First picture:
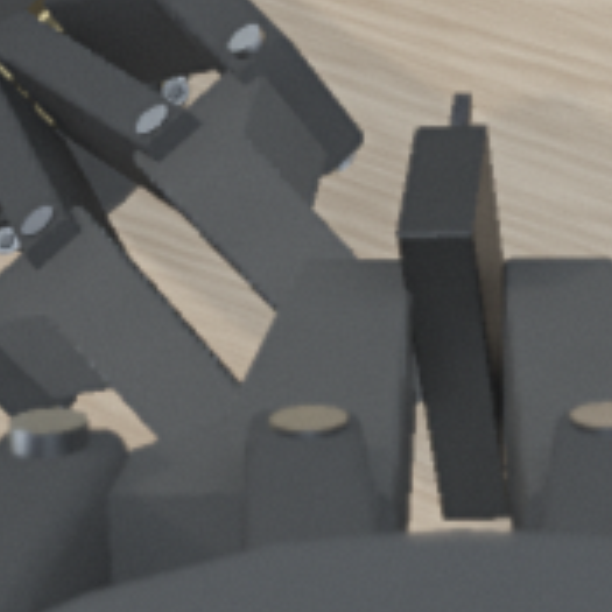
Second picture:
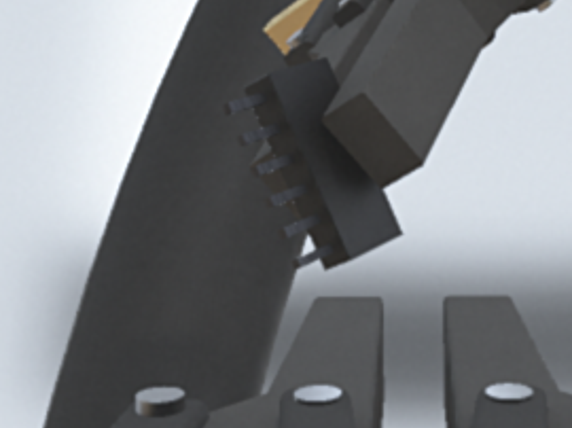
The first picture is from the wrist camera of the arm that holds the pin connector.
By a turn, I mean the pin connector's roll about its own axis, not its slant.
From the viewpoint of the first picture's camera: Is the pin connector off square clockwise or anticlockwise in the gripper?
Anticlockwise
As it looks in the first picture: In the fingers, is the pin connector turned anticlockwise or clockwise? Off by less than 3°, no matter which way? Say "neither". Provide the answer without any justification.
Anticlockwise
